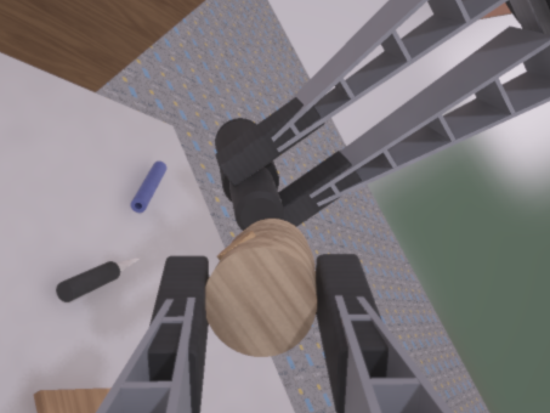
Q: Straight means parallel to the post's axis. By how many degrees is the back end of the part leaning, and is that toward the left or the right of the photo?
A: 6°, toward the left.
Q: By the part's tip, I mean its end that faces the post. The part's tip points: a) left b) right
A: b
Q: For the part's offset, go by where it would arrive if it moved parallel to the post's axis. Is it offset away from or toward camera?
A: Toward
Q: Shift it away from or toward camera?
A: Away
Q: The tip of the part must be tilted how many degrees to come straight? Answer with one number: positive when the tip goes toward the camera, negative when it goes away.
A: +19°
